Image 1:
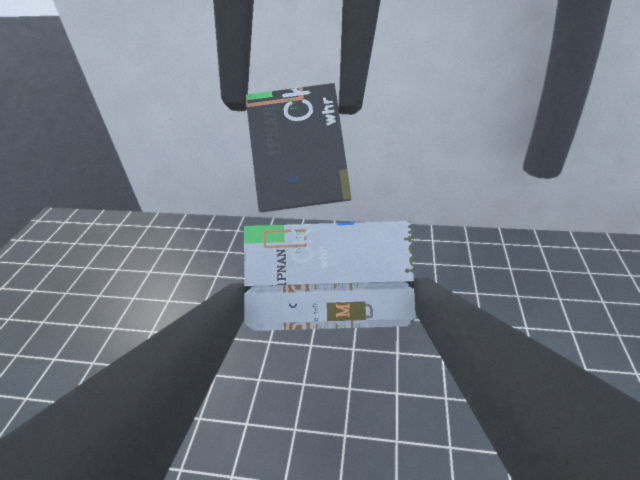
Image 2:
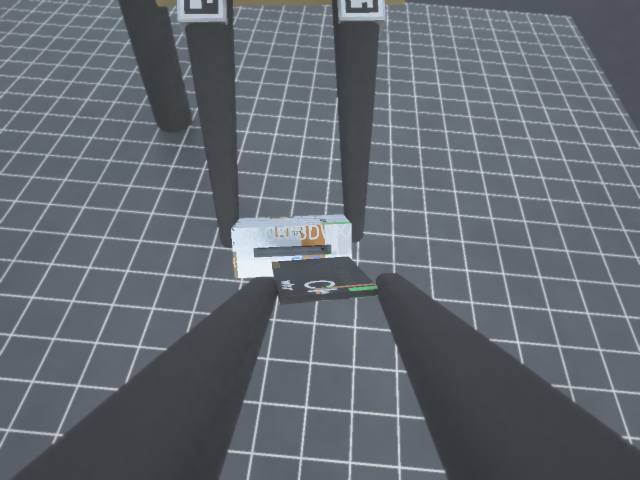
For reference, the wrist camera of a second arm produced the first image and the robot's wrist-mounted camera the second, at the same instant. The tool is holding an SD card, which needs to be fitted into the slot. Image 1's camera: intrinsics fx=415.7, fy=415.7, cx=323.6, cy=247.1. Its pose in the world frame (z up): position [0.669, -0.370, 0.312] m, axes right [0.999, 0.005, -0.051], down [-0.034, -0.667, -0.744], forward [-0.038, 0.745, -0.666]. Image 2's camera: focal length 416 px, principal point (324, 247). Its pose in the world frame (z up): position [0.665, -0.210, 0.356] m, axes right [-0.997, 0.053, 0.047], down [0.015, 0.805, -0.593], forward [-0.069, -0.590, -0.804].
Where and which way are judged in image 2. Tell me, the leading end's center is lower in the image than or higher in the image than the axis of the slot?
Lower
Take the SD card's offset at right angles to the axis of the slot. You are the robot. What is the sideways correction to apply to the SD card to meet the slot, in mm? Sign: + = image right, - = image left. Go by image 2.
-5.5 mm
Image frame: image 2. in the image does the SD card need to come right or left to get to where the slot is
left
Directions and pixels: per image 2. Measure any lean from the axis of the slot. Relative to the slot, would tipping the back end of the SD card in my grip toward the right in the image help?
No
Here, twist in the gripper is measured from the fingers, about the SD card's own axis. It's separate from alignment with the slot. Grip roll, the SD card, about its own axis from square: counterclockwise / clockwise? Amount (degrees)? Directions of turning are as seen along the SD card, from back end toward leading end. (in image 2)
0°
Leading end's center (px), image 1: (305, 205)
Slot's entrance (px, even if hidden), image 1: (327, 229)
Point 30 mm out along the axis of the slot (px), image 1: (323, 114)
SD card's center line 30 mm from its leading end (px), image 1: (291, 97)
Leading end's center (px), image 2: (310, 262)
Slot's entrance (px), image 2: (292, 251)
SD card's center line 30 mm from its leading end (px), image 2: (328, 293)
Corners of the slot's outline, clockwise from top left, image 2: (253, 247), (331, 244), (331, 254), (254, 257)
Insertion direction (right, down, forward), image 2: [-0.07, -0.21, 0.98]
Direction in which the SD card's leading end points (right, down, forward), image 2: [-0.17, -0.22, 0.96]
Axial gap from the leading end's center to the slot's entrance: 6.6 mm
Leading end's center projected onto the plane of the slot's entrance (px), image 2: (309, 257)
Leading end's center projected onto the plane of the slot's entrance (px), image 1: (306, 231)
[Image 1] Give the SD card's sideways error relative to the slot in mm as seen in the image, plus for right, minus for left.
-5.4 mm
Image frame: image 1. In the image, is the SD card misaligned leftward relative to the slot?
Yes
